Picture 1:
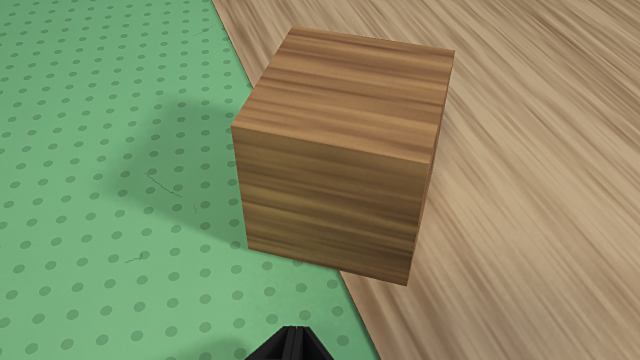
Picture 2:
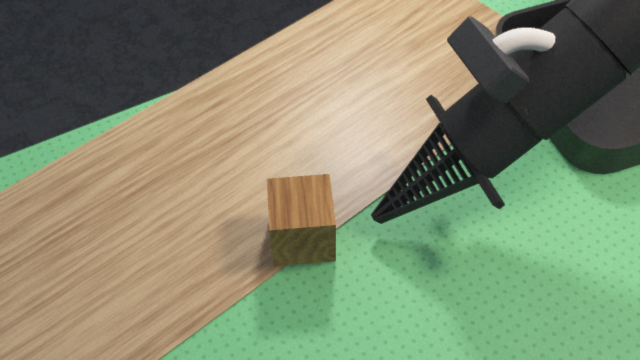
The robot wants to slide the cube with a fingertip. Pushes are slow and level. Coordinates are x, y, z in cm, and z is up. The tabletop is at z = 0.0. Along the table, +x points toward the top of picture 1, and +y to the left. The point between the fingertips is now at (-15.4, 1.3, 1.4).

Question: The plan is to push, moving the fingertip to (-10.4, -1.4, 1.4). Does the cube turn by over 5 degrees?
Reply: Yes
